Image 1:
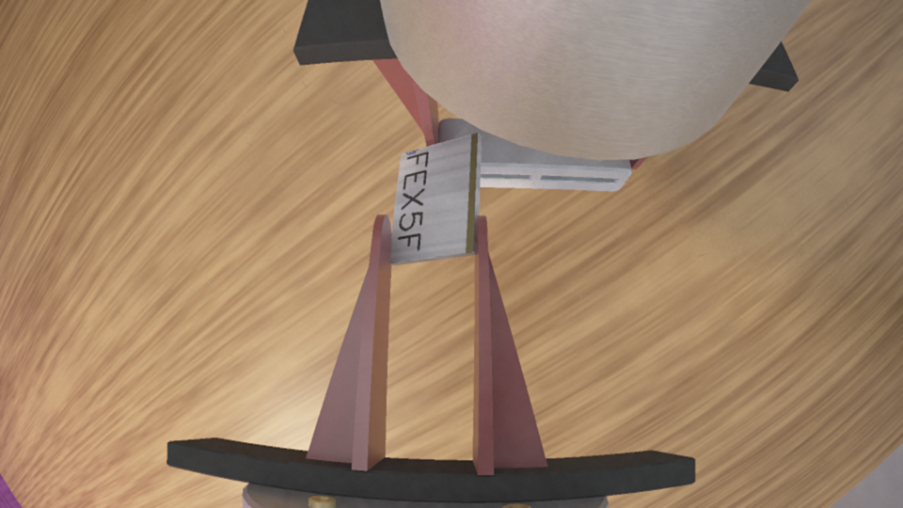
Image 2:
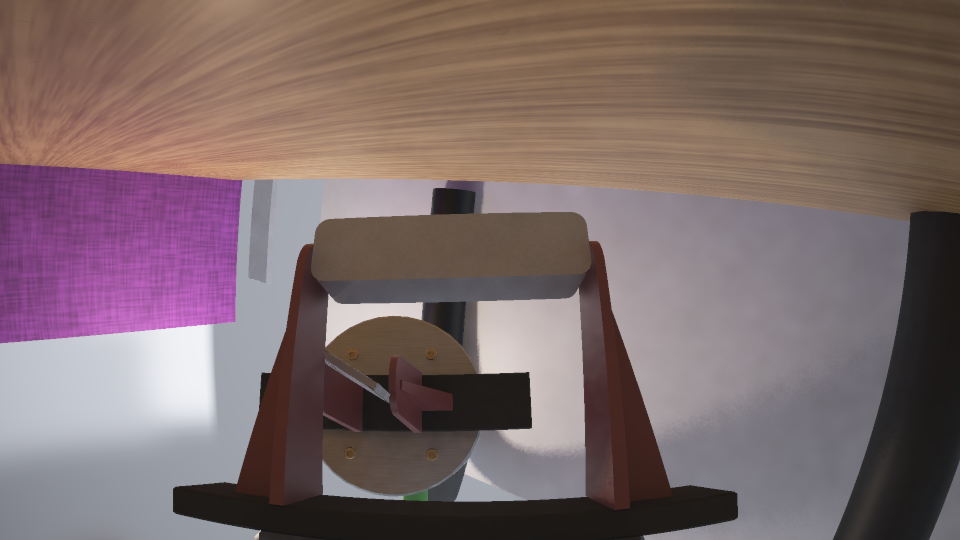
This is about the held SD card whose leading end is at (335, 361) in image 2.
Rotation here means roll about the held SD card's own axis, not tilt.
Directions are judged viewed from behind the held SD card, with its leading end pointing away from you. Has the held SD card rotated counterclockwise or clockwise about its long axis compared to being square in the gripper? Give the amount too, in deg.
counterclockwise, 30°
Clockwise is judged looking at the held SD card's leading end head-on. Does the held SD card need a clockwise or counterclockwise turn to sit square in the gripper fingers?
counterclockwise
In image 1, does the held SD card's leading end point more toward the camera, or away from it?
away
